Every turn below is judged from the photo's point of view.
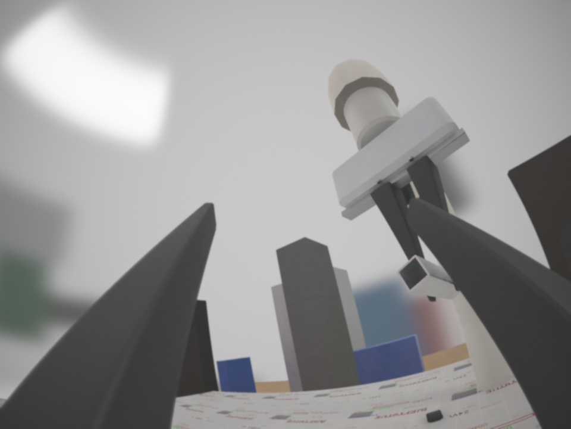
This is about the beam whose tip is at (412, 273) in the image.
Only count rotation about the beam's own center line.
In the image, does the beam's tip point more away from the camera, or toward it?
Toward
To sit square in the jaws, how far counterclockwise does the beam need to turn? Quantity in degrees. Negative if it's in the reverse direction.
-17.7
